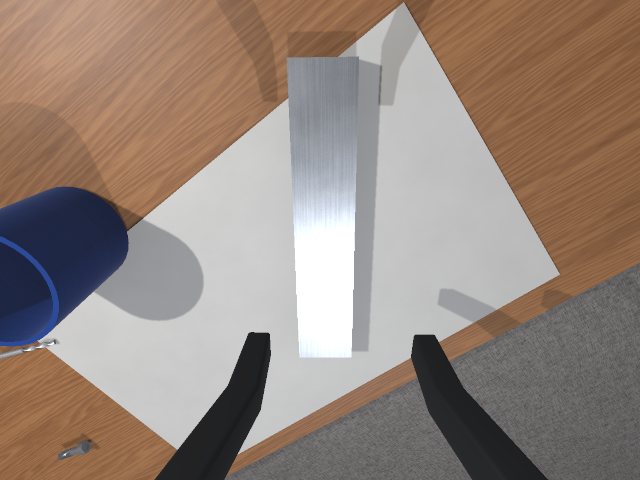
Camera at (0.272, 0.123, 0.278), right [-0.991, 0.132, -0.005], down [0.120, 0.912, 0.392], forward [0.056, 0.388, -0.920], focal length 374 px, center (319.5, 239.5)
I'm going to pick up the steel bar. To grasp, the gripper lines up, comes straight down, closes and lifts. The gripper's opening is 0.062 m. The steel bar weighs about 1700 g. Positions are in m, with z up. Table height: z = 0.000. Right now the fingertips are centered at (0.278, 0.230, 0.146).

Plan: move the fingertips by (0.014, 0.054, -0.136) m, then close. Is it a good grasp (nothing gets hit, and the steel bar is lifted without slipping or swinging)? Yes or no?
No

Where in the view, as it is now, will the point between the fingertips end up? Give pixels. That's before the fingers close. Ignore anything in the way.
(323, 293)
